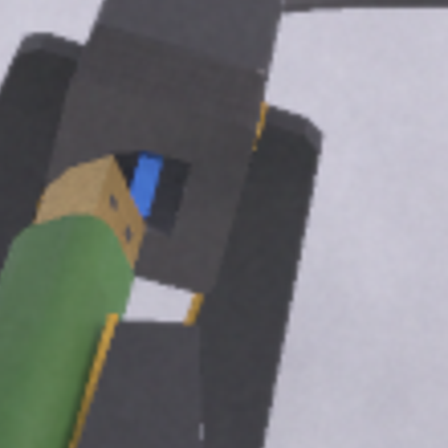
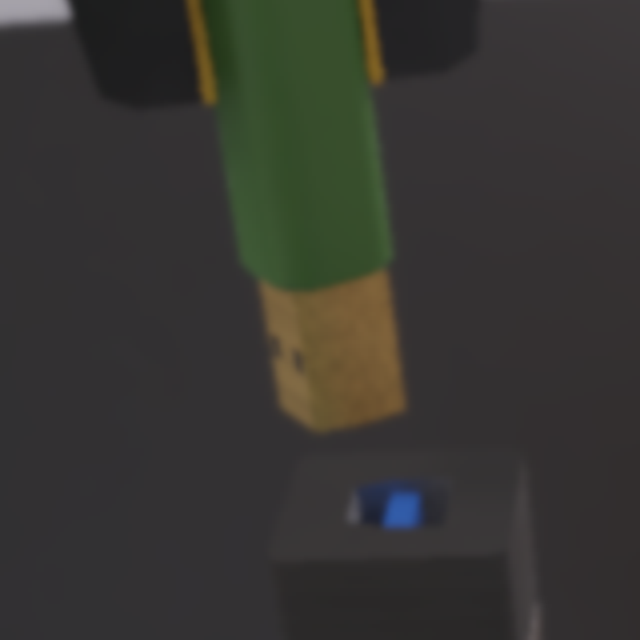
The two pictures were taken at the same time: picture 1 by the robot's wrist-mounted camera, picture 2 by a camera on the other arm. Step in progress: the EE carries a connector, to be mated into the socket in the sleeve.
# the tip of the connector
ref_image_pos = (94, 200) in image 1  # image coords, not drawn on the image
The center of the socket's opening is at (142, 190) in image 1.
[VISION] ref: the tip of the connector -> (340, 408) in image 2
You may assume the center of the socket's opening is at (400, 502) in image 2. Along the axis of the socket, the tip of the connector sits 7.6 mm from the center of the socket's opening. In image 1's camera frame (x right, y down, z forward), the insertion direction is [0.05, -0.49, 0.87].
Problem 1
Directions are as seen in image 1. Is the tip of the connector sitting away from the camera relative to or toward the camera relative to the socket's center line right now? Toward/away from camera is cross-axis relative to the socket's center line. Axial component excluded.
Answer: toward
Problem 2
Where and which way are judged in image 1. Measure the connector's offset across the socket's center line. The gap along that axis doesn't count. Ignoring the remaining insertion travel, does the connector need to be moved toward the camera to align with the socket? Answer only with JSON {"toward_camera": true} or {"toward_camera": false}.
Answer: {"toward_camera": false}
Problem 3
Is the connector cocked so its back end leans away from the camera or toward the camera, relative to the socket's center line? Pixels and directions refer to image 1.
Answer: away
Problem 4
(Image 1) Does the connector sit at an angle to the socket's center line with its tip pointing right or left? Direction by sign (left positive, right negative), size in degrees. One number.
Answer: 0
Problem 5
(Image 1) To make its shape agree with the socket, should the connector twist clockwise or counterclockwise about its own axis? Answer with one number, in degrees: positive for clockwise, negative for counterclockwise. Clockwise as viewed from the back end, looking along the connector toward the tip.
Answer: 36
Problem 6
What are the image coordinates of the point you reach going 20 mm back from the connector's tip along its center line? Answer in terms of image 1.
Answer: (58, 307)
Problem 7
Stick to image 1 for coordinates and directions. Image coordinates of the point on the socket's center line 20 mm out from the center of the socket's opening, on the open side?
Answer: (114, 287)
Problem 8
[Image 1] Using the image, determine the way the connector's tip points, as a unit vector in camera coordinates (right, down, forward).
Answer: [0.06, -0.51, 0.86]
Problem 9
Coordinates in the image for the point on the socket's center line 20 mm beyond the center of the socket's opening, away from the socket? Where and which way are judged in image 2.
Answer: (369, 263)
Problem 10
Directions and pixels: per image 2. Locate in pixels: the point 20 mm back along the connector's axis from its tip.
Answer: (302, 161)
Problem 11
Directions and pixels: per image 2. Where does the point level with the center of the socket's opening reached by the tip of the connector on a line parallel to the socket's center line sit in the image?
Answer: (352, 495)
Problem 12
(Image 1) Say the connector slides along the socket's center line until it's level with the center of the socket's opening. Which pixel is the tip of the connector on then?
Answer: (106, 165)
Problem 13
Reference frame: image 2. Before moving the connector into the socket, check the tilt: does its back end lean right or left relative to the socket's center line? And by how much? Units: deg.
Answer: left, 1°
